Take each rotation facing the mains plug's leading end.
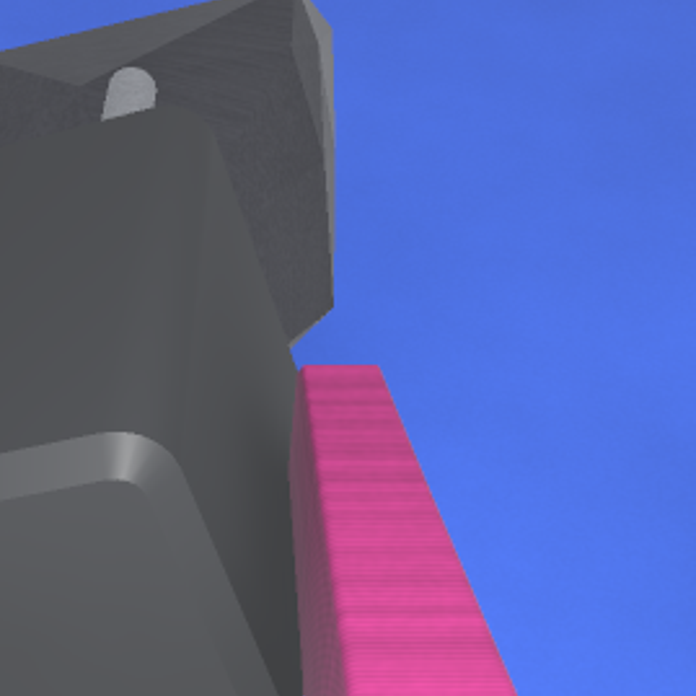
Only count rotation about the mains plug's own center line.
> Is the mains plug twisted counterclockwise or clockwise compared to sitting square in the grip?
Clockwise
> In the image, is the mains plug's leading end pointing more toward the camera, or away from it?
Away
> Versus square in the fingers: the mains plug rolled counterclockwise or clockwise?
Clockwise
